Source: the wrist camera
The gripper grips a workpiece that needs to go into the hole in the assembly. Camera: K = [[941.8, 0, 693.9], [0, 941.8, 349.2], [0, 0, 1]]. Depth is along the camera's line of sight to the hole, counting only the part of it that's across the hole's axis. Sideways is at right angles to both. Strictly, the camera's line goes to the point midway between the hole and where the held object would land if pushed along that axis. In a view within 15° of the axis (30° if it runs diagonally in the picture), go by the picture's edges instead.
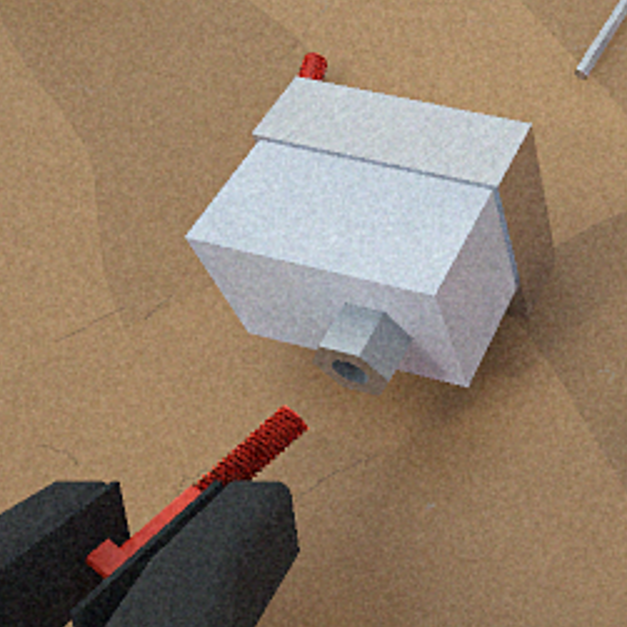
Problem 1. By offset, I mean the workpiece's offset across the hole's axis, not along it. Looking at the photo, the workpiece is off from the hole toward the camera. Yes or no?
Yes

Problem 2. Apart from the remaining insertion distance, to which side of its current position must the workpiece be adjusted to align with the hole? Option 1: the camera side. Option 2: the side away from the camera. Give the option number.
2

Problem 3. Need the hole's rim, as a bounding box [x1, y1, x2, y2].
[331, 360, 368, 383]

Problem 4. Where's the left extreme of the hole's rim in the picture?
x=331, y=362

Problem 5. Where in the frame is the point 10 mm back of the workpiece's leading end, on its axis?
x=237, y=468

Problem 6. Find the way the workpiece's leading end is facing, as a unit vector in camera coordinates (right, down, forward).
[0.56, -0.65, 0.51]

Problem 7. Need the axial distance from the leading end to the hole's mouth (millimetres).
10.8

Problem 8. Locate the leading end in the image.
x=295, y=417

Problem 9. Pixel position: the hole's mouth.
x=350, y=371

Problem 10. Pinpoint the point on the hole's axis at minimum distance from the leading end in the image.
x=314, y=433

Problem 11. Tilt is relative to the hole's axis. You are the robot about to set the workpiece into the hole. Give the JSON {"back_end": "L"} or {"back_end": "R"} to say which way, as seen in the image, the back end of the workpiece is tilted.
{"back_end": "L"}

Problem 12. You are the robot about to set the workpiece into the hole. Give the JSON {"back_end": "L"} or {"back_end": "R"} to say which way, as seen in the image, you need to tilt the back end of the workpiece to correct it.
{"back_end": "R"}

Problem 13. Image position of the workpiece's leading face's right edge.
x=308, y=429

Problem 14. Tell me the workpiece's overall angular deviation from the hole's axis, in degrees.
19
